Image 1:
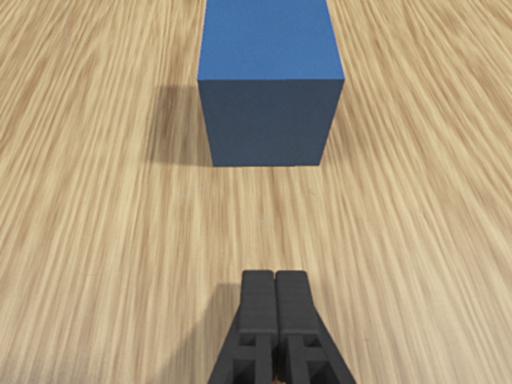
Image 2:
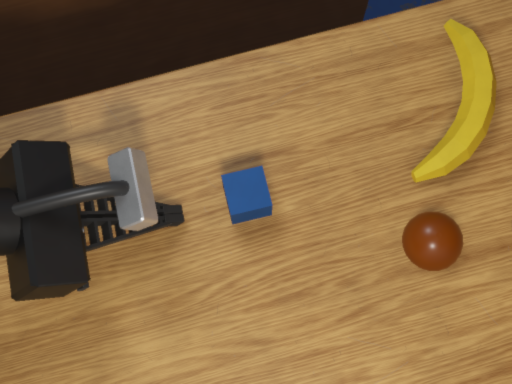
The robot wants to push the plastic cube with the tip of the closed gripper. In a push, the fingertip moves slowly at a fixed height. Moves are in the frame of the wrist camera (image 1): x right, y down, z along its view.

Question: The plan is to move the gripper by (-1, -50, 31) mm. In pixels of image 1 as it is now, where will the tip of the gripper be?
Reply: (266, 139)

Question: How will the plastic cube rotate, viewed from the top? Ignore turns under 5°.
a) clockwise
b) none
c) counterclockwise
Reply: b
